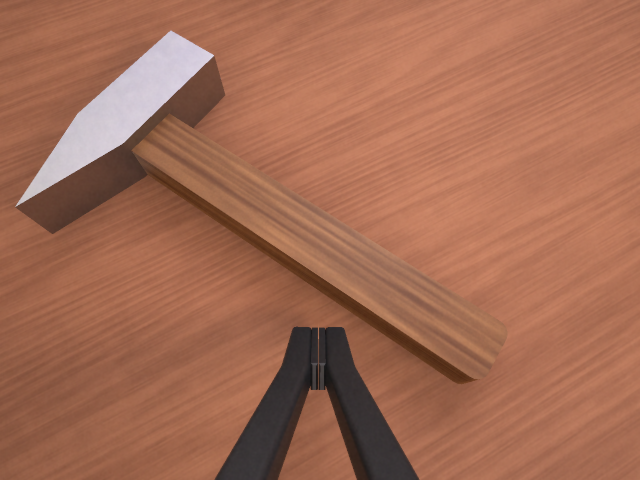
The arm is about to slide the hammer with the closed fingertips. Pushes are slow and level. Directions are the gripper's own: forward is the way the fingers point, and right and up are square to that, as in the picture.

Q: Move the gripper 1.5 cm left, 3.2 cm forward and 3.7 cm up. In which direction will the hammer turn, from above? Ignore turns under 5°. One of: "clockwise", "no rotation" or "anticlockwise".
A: anticlockwise

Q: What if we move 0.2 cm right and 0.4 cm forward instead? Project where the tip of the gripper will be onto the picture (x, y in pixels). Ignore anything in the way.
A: [323, 334]

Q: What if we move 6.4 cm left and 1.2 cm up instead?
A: [126, 306]
